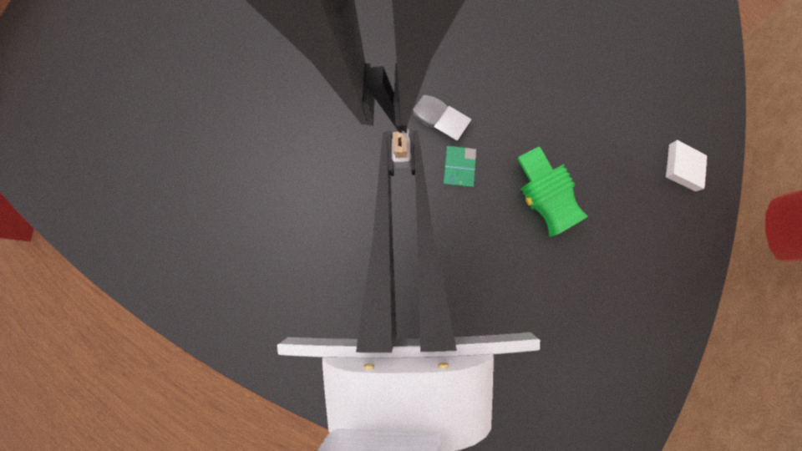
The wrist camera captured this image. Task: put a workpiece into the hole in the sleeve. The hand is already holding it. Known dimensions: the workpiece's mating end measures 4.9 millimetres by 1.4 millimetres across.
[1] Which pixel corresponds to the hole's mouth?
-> (399, 141)
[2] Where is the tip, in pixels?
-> (407, 135)
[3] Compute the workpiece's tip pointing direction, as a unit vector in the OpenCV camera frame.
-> [0.19, 0.12, 0.97]
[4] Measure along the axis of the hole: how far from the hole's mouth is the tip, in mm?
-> 3.6 mm
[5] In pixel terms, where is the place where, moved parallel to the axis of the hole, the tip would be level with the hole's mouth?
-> (407, 138)
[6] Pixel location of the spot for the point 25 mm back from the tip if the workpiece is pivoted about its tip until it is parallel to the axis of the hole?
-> (404, 114)
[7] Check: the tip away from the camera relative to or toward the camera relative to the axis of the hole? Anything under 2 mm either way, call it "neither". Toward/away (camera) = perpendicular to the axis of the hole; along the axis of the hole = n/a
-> neither
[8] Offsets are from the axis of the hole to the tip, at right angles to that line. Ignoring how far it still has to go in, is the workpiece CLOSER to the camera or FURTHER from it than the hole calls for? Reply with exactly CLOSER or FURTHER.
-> FURTHER
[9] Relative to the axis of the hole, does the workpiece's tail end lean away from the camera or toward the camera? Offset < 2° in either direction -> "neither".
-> neither
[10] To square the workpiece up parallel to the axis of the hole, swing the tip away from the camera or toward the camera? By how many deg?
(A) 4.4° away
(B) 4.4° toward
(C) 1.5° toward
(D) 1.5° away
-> D
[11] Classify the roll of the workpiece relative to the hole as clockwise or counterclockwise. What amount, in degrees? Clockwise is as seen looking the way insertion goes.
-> 2.7° clockwise
